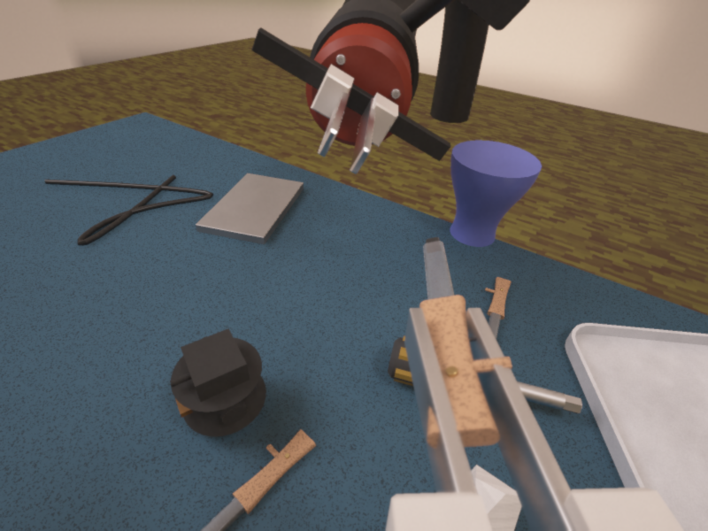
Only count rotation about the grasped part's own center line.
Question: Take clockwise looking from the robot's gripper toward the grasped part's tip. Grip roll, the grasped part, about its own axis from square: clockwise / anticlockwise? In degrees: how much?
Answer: 17° anticlockwise
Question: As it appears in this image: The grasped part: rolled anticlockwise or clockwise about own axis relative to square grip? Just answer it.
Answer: anticlockwise
